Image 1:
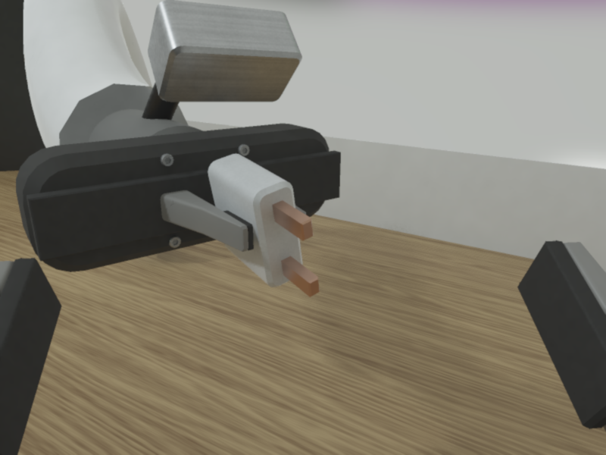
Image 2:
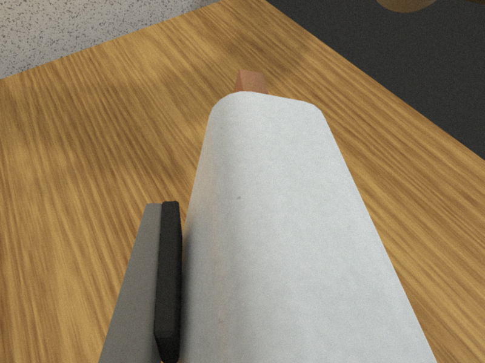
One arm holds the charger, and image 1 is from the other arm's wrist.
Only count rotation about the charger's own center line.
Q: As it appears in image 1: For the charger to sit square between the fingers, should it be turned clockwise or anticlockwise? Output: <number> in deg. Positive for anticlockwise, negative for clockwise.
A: -12
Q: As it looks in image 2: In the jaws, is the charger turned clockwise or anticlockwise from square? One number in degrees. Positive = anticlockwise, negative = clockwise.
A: -12
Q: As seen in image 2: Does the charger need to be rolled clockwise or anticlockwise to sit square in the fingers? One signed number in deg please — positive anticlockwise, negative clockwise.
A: 12
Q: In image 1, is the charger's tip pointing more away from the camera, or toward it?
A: Toward
